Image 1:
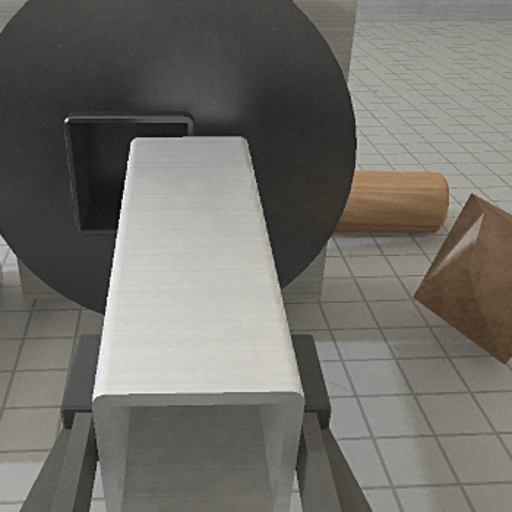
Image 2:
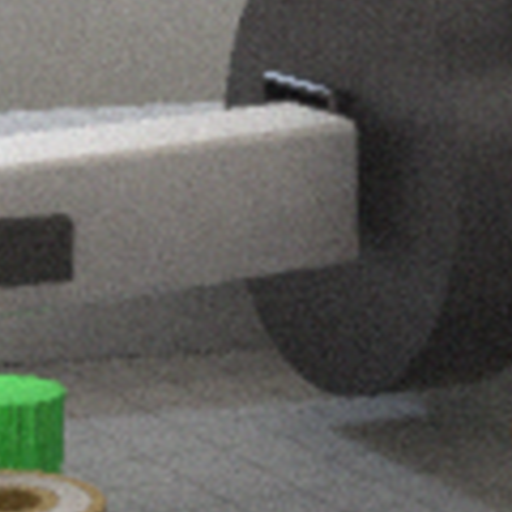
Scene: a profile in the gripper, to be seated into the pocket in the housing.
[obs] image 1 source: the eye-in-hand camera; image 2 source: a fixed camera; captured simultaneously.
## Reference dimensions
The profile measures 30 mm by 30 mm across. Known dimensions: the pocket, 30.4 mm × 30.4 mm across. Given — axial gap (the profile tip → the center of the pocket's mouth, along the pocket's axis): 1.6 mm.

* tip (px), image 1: [189, 190]
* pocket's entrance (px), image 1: [131, 179]
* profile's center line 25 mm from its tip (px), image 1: [191, 238]
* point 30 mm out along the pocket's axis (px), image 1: [120, 228]
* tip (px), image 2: [320, 180]
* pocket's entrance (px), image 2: [292, 156]
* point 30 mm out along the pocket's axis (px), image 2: [168, 162]
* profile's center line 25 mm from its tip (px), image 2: [216, 195]
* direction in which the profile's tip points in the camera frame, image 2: [0.83, -0.08, 0.55]
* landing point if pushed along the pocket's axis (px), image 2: [326, 180]
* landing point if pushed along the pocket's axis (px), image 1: [189, 188]
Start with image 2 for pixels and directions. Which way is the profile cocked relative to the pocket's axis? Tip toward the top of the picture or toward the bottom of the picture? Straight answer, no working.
up
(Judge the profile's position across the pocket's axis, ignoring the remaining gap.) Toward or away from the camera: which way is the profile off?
Toward the camera
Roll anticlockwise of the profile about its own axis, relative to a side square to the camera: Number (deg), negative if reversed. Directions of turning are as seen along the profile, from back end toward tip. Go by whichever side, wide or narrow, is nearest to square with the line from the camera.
-14
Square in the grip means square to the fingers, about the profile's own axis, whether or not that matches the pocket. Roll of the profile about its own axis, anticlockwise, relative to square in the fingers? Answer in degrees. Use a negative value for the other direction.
0
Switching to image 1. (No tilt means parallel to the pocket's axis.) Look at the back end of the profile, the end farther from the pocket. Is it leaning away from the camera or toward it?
Away
